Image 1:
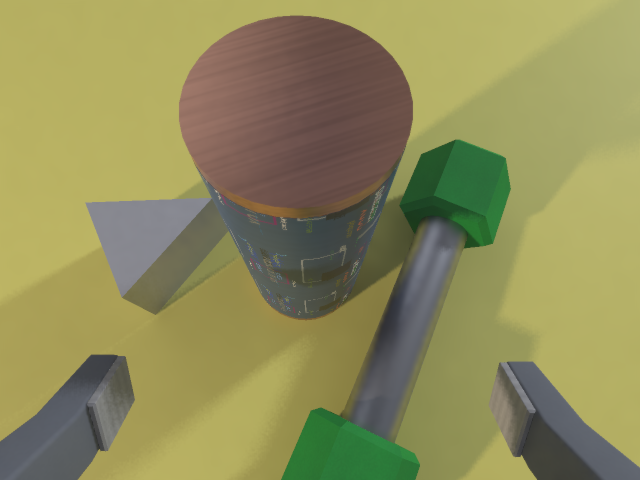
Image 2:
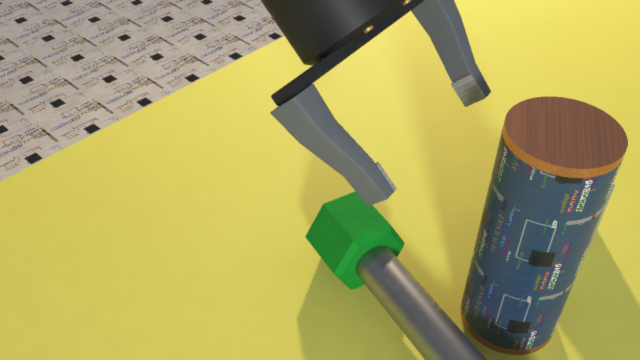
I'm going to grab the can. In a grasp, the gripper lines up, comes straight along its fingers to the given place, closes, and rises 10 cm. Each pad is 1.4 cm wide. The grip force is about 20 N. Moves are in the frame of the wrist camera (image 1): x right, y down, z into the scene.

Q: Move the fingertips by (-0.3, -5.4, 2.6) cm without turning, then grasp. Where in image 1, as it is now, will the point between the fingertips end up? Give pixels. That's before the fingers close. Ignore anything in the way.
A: (305, 179)

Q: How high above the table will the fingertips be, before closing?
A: 9.6 cm

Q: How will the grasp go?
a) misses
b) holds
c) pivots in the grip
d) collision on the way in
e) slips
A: b
